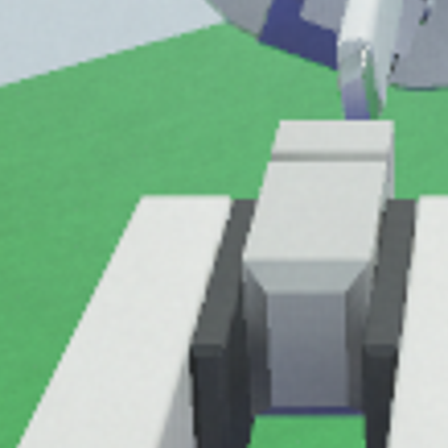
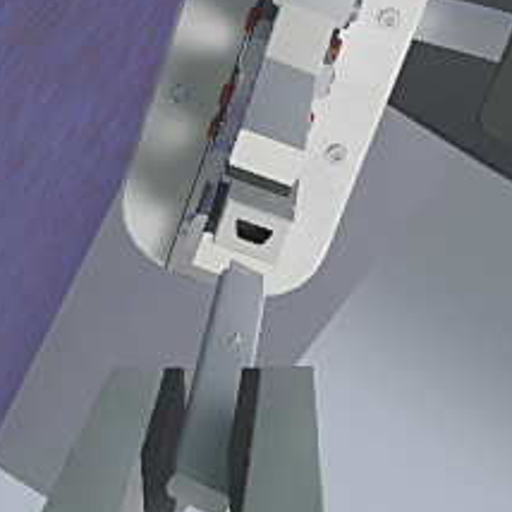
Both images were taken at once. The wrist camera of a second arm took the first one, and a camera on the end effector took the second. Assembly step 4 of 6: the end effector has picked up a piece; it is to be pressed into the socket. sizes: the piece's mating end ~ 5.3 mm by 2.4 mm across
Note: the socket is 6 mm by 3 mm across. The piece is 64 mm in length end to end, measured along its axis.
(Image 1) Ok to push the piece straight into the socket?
Not yet. Twist the piece 8 deg counterclockwise, as seen from its tail end. Then slide it straight in.
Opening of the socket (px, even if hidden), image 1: (339, 190)
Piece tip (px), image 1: (354, 103)
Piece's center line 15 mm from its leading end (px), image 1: (369, 35)
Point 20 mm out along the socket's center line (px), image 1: (360, 86)
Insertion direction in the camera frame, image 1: [0.00, 0.39, -0.92]
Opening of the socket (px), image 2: (252, 233)
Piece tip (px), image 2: (244, 271)
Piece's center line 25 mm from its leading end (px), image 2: (230, 342)
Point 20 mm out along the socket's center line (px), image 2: (242, 280)
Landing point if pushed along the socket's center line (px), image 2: (252, 234)
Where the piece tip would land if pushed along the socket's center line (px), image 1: (337, 188)
